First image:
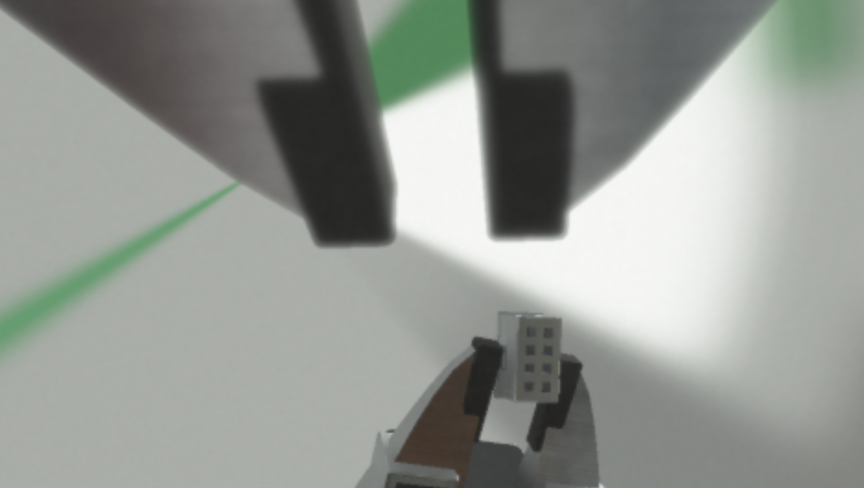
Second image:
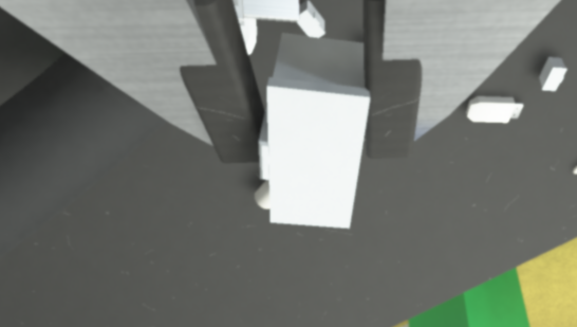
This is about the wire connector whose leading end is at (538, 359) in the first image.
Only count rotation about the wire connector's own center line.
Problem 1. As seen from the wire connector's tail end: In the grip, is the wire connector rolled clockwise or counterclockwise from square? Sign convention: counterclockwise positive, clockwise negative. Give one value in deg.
-9

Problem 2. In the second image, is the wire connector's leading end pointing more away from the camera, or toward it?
away
